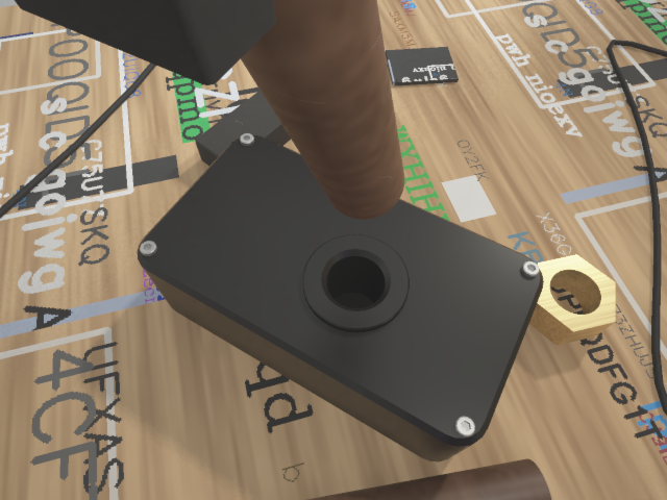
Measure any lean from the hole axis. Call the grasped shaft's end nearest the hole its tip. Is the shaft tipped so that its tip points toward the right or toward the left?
Its tip points toward the right.

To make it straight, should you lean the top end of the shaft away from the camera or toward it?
away

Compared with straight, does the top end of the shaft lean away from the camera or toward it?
toward
